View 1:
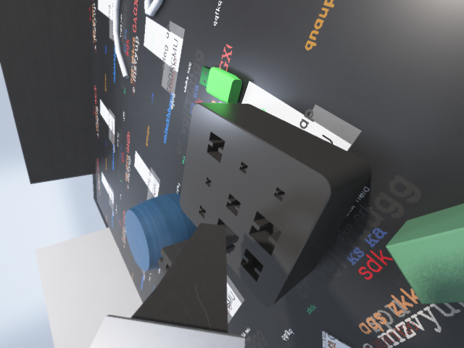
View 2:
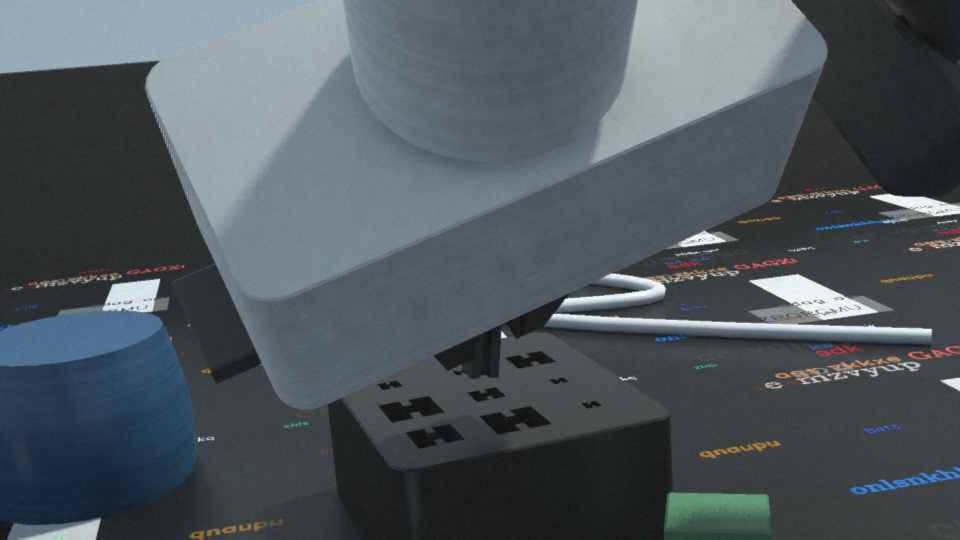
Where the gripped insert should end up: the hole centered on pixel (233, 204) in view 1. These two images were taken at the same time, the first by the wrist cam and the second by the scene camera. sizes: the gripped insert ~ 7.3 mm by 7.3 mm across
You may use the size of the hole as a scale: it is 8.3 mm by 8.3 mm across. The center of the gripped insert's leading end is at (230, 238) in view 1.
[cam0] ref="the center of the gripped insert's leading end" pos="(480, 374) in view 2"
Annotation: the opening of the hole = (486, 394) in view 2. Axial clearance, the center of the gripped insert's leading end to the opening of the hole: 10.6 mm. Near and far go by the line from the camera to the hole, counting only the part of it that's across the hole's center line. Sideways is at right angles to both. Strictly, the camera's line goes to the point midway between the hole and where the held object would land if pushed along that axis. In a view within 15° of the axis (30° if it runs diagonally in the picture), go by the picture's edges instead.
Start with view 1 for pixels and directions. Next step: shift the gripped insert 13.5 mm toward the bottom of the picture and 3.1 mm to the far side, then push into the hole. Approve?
No. That move goes the wrong way. Swing the gripped insert's back end 4 degrees toward the bottom of the picture and 6 degrees to the far side, pivoting on its leading end. Move the gripped insert 13.5 mm toward the top of the picture and 3.1 mm to the far side. Then push it straight in.
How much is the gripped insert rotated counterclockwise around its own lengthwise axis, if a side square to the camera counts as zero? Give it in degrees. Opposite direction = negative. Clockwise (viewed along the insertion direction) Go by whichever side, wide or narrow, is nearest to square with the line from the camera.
35
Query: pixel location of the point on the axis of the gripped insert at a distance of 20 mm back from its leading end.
(193, 252)
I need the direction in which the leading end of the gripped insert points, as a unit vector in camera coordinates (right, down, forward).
[0.70, -0.07, 0.71]
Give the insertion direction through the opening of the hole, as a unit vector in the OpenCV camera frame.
[0.74, -0.18, 0.64]
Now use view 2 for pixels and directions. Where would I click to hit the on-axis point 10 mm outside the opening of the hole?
(483, 358)
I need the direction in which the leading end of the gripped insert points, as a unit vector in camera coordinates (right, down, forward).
[-0.06, 0.98, 0.20]
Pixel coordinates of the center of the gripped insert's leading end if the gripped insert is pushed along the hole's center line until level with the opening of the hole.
(483, 413)
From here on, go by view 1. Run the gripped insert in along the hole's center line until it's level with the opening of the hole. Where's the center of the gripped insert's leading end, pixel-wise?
(247, 230)
